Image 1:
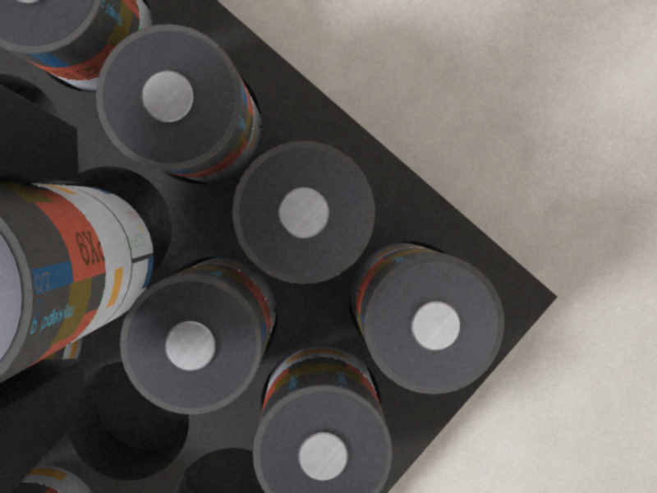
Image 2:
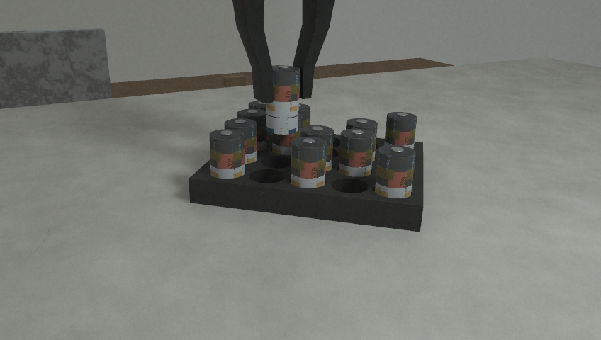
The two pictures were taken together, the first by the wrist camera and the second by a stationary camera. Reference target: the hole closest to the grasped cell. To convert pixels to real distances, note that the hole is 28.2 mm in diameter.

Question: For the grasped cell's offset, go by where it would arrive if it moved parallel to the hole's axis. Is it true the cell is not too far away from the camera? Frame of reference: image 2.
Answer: No
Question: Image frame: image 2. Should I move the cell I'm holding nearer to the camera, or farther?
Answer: I should move it nearer.
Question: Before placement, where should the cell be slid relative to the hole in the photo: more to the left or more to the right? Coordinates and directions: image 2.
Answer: It should be slid more to the left.
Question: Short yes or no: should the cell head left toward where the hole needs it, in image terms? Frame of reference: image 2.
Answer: Yes
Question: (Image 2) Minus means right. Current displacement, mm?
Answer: -2.6 mm
